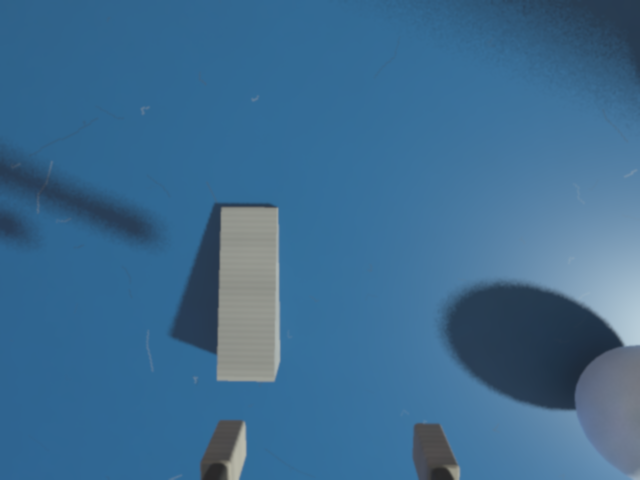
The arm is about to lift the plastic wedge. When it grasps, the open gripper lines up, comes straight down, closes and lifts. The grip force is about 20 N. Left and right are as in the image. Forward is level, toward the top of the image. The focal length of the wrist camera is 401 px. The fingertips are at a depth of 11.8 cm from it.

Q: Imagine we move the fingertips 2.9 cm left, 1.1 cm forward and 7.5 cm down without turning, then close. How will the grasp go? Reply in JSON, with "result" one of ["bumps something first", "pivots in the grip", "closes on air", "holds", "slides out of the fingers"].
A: {"result": "holds"}
